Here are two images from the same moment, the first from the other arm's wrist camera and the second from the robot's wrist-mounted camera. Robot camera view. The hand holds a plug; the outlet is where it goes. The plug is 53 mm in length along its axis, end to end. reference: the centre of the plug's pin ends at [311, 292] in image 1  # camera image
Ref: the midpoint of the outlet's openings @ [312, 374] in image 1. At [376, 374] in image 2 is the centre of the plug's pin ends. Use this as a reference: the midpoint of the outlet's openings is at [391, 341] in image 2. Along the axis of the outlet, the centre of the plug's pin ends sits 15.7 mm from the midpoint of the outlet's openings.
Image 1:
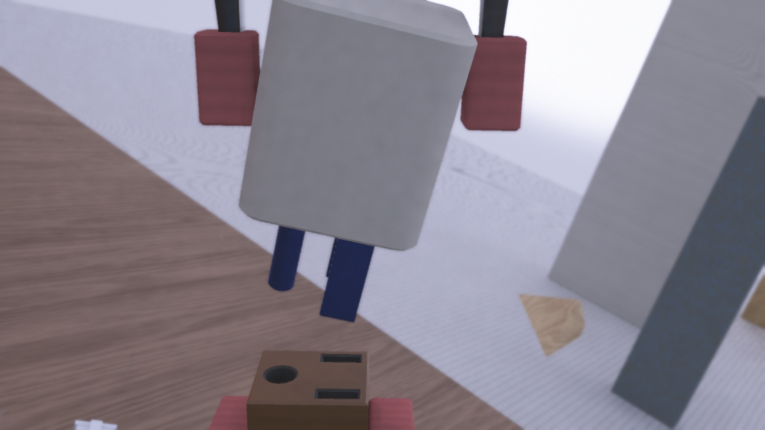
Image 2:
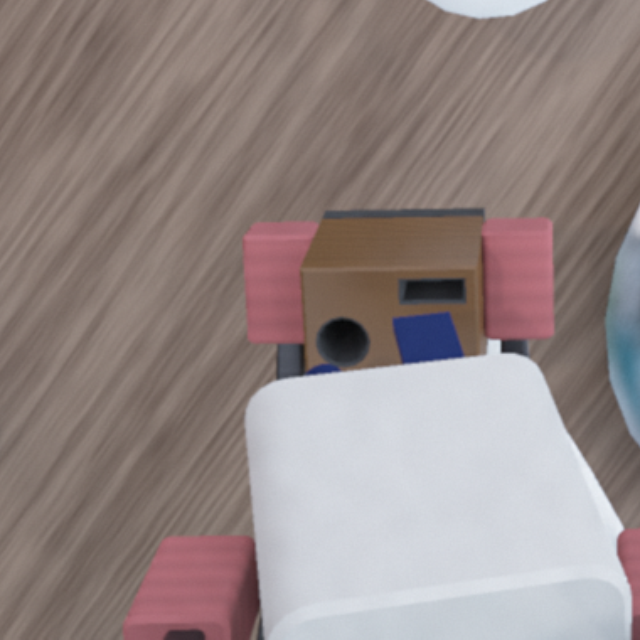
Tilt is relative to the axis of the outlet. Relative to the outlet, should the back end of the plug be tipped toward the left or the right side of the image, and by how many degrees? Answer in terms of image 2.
Toward the left side, 14 degrees
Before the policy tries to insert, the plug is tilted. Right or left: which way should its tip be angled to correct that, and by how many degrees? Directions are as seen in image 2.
Right, 14 degrees
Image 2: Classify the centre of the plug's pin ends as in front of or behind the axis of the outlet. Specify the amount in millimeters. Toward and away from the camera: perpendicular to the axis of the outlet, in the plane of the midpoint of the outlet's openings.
in front, 2.4 mm
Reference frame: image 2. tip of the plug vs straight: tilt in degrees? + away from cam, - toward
-5°
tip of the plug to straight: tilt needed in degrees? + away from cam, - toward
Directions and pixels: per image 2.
+5°
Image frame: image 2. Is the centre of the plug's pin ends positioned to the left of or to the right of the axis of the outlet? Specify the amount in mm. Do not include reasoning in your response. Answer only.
left, 0.7 mm
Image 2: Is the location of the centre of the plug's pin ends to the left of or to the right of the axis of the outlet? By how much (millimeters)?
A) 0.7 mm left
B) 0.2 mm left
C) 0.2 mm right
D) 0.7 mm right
A
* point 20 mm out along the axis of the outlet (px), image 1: [310, 275]
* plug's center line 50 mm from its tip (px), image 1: [374, 23]
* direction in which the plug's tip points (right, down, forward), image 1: [-0.23, 0.87, 0.44]
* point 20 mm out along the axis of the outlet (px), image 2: [374, 410]
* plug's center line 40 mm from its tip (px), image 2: [431, 609]
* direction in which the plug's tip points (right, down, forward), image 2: [-0.22, -0.40, 0.89]
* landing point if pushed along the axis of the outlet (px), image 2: [390, 322]
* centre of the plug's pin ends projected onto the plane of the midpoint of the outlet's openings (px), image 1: [312, 367]
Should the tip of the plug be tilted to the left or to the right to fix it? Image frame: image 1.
The tip should be tilted to the right.
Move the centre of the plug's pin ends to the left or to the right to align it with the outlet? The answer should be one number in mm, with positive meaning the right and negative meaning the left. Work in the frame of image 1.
-0.2
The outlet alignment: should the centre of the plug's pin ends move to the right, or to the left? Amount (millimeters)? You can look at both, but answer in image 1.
left, 0.2 mm
